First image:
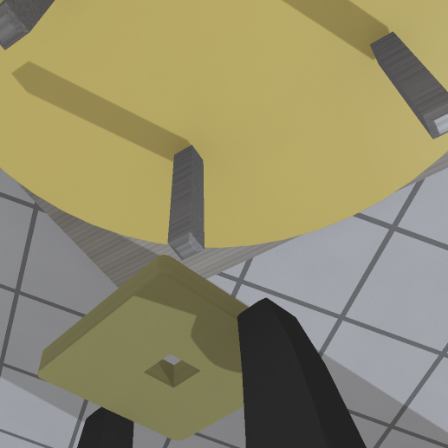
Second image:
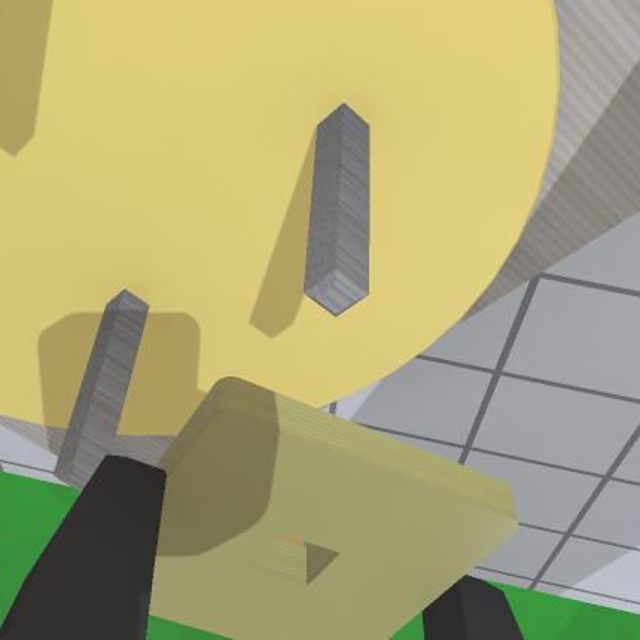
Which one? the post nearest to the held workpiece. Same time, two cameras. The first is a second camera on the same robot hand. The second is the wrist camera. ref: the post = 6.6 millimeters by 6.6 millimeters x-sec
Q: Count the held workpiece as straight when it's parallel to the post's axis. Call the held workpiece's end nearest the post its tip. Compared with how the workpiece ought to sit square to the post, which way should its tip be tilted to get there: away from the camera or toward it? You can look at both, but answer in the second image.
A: Toward it
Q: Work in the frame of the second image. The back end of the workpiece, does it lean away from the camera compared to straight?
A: No
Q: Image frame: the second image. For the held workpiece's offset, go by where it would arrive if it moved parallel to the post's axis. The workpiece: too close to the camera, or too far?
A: Too far
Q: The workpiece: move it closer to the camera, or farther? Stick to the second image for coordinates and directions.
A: Closer
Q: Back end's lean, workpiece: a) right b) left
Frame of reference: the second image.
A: a
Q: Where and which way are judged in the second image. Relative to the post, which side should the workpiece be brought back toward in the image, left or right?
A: Right
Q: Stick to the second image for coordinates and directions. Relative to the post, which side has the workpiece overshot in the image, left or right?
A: Left
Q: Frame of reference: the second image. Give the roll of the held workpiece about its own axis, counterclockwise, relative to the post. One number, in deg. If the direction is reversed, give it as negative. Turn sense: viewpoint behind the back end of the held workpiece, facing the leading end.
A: 14
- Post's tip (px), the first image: (185, 250)
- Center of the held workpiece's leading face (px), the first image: (172, 348)
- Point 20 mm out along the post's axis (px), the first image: (184, 309)
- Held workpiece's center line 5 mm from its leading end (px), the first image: (172, 370)
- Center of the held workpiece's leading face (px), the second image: (294, 521)
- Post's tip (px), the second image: (335, 300)
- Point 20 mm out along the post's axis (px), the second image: (330, 409)
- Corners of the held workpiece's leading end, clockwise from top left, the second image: (223, 369), (517, 484), (347, 635), (88, 556)
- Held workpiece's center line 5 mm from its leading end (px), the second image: (294, 559)
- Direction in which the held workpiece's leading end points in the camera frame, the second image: [0.00, -0.64, 0.77]
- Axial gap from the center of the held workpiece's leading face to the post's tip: 34.6 mm
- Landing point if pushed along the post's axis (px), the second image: (309, 314)
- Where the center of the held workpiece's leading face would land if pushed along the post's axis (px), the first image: (177, 236)
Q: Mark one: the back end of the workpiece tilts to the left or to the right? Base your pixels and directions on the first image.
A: right
